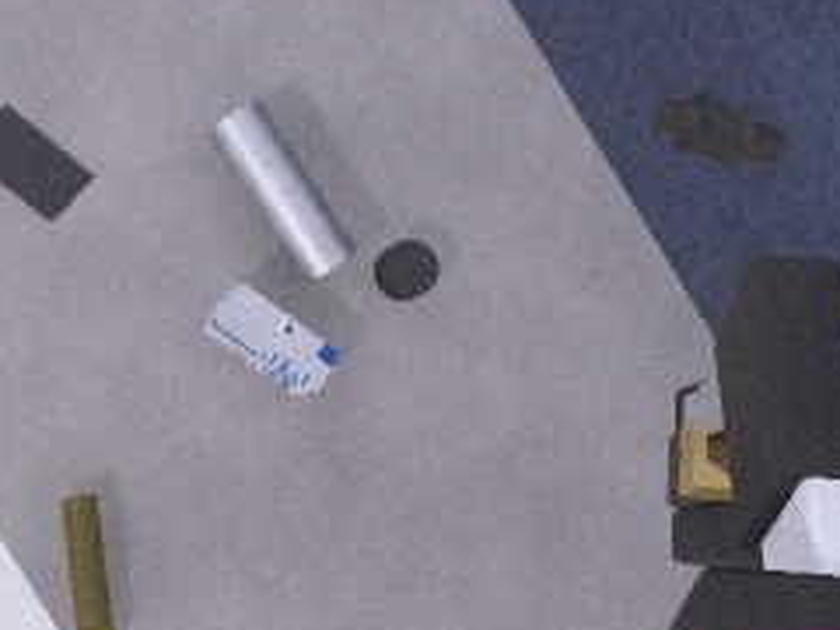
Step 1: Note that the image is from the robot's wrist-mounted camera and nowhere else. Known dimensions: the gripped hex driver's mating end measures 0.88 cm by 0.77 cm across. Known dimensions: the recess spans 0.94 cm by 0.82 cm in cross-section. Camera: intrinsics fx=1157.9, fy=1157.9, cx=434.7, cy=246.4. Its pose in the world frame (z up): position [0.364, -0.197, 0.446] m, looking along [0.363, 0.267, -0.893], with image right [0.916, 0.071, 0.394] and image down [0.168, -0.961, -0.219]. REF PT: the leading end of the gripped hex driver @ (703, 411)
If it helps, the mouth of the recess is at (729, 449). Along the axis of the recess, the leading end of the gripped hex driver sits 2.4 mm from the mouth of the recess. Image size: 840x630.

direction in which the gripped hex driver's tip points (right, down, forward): [-0.04, 0.26, 0.97]
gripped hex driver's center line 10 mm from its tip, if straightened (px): (717, 397)
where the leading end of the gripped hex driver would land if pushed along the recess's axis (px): (700, 415)
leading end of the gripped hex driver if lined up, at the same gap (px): (732, 446)
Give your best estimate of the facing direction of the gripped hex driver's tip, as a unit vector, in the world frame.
[0.36, 0.01, -0.93]
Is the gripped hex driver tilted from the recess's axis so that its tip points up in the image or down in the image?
up
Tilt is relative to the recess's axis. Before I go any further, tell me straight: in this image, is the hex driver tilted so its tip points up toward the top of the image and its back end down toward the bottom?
Yes
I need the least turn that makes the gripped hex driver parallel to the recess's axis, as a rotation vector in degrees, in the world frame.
[-7, -2, -3]
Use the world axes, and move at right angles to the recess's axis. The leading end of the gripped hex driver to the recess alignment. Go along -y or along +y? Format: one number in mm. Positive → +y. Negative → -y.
-6
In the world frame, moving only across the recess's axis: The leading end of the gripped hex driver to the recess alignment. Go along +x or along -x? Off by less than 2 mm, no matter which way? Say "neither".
+x
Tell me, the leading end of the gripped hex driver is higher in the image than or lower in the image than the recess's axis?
higher
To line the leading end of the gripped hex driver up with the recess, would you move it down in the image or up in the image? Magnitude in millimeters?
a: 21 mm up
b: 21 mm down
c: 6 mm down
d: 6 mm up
c
